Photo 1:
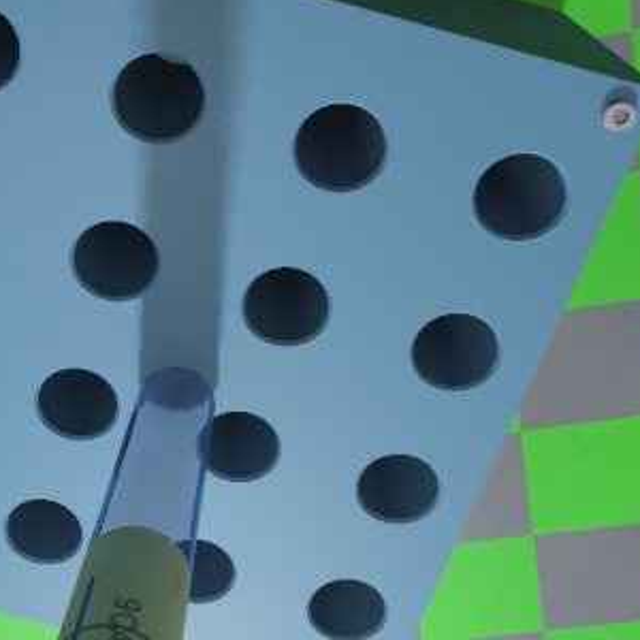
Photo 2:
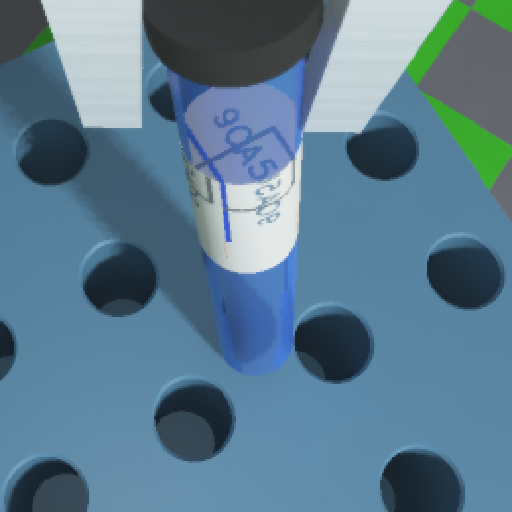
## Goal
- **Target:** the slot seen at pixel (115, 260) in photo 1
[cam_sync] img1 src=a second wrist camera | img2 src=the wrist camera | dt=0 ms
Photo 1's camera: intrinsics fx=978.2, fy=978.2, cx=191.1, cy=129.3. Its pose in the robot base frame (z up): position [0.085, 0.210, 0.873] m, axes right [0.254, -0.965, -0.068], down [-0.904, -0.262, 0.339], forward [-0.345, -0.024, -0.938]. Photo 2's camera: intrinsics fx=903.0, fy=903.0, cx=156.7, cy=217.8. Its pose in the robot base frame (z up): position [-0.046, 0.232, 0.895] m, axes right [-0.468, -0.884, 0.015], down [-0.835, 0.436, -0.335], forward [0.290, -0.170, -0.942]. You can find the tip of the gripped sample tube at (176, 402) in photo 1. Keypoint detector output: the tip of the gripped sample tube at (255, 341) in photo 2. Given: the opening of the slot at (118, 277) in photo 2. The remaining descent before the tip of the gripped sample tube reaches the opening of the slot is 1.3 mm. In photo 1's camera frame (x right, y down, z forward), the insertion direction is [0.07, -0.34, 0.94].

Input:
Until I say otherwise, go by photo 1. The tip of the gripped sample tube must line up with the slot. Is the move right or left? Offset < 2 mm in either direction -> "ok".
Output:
Left

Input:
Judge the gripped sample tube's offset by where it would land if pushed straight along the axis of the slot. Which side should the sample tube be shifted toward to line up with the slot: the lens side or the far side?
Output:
the lens side

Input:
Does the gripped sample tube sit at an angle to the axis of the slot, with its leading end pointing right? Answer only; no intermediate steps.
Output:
Yes

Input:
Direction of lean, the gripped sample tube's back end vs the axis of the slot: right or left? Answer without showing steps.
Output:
Left

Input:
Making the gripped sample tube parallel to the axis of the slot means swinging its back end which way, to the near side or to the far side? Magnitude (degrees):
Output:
Far side, 9.7°

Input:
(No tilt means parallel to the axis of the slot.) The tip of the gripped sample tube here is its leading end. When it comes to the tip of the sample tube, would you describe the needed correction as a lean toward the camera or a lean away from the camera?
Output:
Toward
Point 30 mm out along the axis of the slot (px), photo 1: (86, 354)
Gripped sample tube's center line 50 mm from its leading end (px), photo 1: (138, 564)
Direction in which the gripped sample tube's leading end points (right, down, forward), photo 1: [0.09, -0.17, 0.98]
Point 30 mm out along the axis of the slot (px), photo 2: (114, 229)
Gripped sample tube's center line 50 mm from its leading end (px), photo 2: (248, 233)
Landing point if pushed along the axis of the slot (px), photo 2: (254, 342)
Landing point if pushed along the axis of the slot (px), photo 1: (177, 397)

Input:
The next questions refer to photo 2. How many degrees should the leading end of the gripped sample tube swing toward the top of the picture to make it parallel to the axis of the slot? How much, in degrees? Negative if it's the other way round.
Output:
+6.6

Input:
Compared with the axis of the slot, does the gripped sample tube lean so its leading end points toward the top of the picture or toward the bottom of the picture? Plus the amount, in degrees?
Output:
Down, 6.6°
